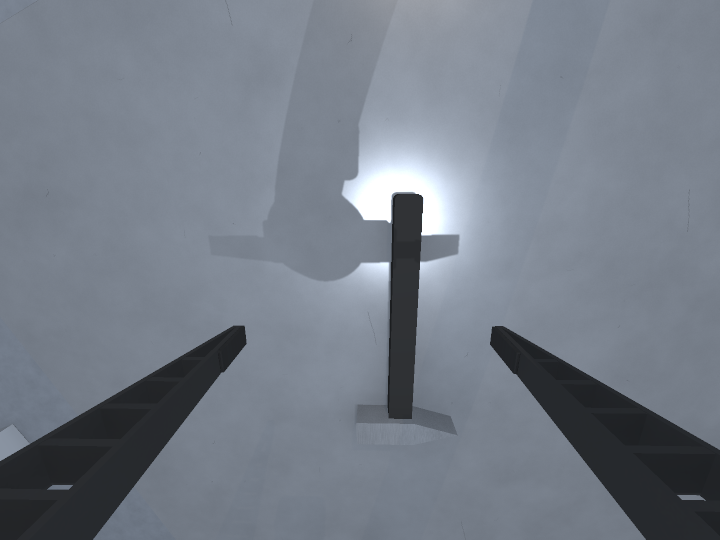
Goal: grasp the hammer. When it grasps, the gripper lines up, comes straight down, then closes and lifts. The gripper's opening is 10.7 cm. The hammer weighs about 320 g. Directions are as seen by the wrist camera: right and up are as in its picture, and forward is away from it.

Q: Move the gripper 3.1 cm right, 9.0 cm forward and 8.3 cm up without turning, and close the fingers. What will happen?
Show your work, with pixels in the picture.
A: Open fingertips: (333, 197) and (477, 196)
Their height above the table: 0.9 cm
Way in: clear.
The fingers overlap it by 0.8 cm from their tips.
Width at the pads: 1.9 cm
Once gripped, the pads press on it head-on.
Weight: about 320 g
Center of mass: (396, 411), 18.9 cm horizontally from the middle of where it's gripped
That's more twist than the pads can resist.
Answer: It swings in the fingers, since they grip too far from its center of mass.

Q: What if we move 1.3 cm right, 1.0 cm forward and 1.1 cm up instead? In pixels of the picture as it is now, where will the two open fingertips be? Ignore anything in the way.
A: (280, 306) and (507, 307)

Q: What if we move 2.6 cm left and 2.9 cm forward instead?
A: (218, 322) and (417, 323)

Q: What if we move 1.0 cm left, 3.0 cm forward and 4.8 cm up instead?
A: (248, 234) and (445, 233)

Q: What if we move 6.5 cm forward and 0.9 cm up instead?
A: (284, 299) and (446, 299)

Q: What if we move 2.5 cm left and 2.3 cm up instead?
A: (190, 283) and (433, 282)

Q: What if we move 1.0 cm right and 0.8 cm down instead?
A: (269, 351) and (514, 353)

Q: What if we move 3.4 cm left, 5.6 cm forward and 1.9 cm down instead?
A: (227, 344) and (395, 345)

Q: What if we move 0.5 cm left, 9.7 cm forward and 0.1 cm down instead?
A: (288, 308) and (427, 308)
